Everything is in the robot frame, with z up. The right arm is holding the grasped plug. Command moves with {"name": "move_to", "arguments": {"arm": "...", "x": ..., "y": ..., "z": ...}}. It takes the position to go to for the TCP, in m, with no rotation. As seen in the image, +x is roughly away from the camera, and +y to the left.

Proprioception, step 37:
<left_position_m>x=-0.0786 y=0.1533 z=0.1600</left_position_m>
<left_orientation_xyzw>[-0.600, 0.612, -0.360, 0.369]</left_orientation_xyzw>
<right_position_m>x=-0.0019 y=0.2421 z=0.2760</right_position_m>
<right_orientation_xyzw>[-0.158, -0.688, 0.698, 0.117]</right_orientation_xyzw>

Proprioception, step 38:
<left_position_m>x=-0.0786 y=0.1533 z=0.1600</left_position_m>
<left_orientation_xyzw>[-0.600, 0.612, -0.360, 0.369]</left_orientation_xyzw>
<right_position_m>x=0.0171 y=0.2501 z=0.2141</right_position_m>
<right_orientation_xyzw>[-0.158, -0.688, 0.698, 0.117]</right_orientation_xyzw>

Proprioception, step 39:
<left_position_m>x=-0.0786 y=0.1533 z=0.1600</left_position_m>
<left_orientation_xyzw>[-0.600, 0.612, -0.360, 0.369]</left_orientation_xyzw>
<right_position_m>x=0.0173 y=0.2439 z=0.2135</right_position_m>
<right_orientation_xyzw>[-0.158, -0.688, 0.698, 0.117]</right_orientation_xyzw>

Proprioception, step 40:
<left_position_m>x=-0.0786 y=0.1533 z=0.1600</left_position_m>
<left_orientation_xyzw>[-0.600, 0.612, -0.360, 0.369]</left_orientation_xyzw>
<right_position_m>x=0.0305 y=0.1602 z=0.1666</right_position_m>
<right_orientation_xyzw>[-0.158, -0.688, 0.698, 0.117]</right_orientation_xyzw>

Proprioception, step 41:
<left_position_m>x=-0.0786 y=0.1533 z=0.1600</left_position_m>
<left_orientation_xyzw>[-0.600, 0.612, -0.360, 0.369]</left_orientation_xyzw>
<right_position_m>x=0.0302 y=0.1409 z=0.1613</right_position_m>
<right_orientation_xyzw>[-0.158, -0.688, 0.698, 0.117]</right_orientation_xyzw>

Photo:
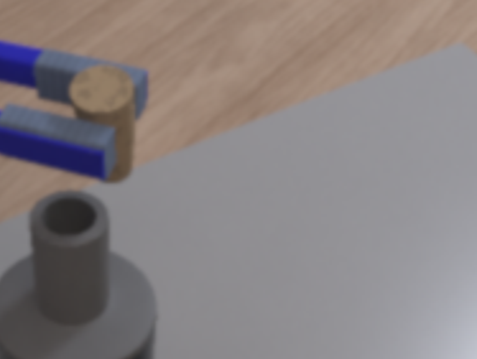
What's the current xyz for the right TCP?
x=0.0302 y=0.1409 z=0.1613
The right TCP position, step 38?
x=0.0171 y=0.2501 z=0.2141
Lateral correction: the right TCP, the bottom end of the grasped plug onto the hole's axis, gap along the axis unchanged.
{"name": "move_to", "arguments": {"arm": "right", "x": 0.0213, "y": 0.1528, "z": 0.1613}}
